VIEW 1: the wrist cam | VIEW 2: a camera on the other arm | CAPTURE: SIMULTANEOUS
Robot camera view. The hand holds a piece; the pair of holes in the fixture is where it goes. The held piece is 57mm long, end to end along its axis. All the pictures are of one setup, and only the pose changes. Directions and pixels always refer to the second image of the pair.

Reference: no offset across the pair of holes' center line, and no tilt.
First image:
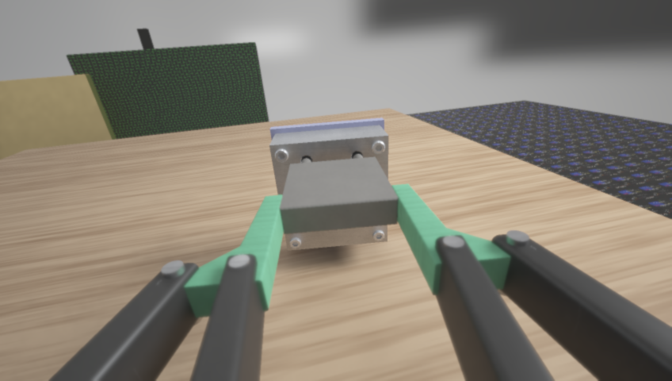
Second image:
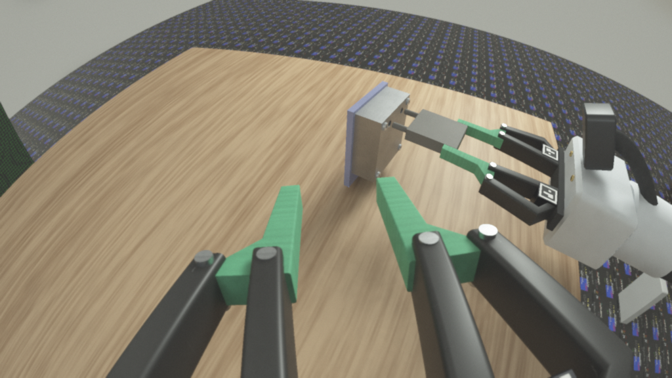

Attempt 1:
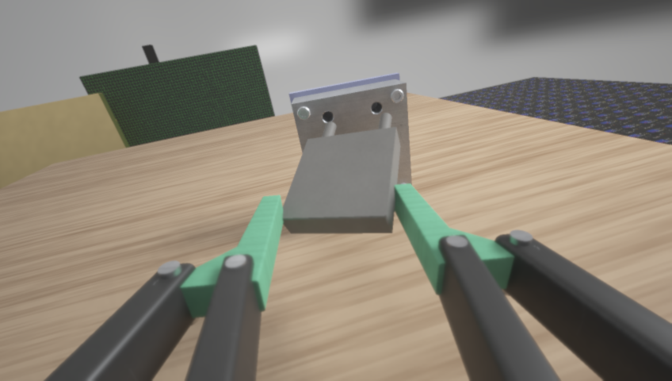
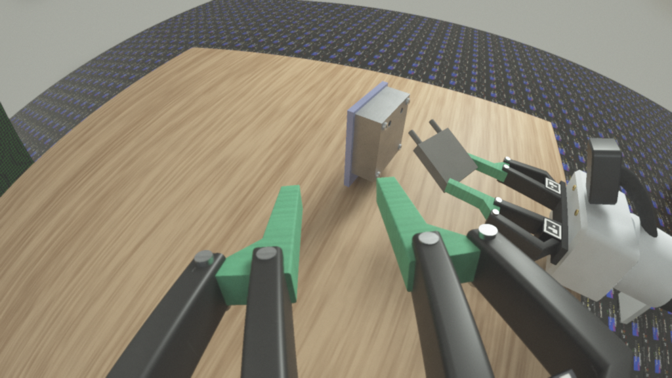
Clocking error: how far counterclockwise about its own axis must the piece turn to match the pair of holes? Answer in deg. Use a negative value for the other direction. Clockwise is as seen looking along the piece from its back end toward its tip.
-8
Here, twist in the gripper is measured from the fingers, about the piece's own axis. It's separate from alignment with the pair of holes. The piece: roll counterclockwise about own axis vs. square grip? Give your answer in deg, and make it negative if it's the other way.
17
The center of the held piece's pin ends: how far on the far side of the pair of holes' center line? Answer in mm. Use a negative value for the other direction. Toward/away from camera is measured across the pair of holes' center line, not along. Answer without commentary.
-0.1
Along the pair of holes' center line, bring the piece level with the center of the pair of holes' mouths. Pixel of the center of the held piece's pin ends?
(396, 116)
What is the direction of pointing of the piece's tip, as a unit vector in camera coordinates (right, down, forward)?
[-0.55, -0.81, 0.21]

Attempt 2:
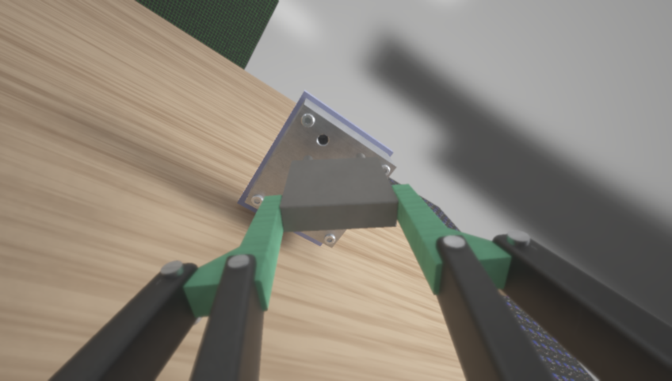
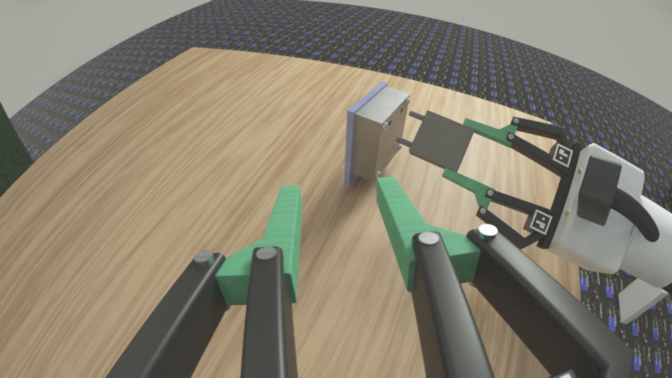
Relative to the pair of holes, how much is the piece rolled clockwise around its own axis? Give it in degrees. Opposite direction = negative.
-36
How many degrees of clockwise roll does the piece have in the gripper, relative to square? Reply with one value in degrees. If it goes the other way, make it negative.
2
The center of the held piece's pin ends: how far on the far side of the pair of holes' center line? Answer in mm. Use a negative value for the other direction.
-2.5
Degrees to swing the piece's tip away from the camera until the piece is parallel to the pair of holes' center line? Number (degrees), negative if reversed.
1
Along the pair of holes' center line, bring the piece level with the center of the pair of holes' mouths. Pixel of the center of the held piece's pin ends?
(393, 121)
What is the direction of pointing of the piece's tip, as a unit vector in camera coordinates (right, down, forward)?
[-0.84, -0.42, 0.34]

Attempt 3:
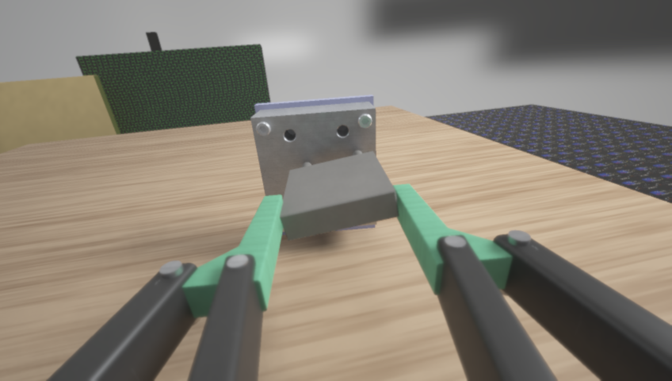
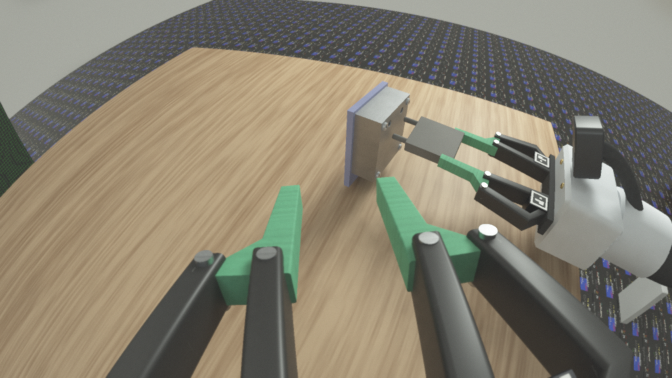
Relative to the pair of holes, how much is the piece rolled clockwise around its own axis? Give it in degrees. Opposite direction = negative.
-9
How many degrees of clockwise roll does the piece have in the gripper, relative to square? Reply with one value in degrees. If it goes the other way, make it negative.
-9
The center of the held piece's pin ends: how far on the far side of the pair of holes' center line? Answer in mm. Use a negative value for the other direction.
13.5
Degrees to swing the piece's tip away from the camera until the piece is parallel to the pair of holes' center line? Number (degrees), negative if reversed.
1
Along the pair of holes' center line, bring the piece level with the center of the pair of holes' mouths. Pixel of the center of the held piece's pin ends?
(396, 126)
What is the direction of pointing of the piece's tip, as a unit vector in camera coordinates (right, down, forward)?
[-0.85, -0.39, 0.34]

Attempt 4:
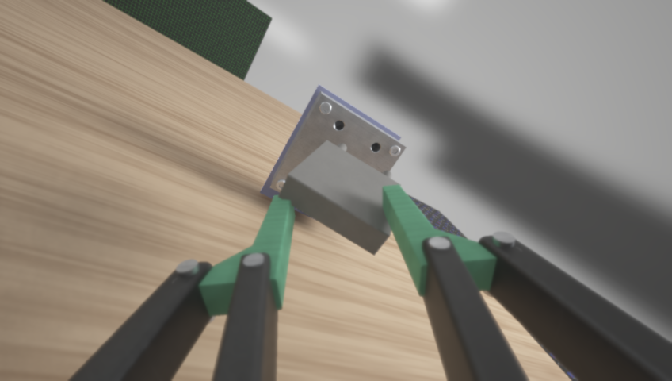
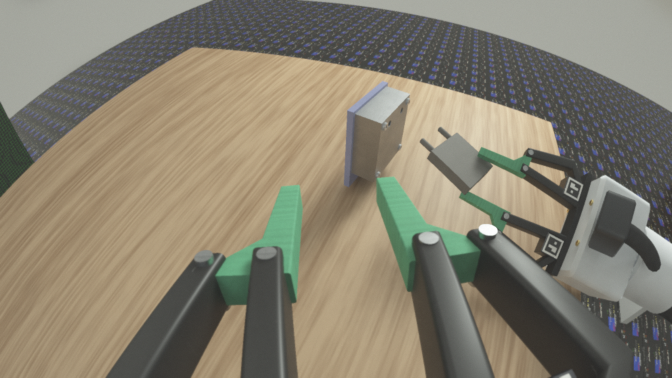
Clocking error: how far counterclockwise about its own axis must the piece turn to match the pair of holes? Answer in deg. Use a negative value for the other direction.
-4
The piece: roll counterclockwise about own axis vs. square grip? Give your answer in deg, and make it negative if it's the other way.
-31
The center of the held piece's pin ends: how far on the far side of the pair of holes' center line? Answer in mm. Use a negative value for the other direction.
4.1
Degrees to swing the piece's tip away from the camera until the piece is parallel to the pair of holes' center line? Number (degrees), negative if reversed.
-7
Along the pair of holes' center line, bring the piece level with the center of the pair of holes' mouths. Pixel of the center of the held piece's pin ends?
(395, 120)
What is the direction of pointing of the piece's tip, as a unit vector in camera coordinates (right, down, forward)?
[-0.63, -0.69, 0.34]
